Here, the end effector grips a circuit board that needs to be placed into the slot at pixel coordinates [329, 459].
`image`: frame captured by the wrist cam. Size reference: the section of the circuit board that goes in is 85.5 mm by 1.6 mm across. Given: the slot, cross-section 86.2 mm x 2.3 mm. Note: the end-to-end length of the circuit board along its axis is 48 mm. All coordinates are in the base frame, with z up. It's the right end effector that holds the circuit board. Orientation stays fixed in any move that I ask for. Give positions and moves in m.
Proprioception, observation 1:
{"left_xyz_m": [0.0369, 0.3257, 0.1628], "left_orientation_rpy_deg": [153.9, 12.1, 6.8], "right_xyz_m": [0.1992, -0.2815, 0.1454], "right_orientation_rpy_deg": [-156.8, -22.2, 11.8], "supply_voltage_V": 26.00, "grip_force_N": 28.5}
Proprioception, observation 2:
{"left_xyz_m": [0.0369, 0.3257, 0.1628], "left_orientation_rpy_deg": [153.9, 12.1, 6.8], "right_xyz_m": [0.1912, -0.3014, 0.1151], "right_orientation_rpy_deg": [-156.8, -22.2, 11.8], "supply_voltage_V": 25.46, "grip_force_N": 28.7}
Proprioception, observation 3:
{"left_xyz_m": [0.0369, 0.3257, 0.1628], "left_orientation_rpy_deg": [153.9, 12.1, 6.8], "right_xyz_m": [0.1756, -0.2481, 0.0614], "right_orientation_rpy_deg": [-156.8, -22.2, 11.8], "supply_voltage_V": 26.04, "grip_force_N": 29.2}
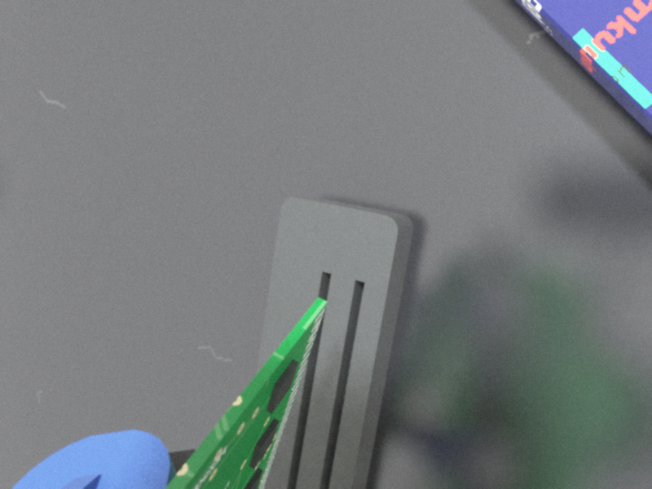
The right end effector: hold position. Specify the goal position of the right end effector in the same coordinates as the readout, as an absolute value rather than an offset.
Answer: [0.1756, -0.2481, 0.0614]
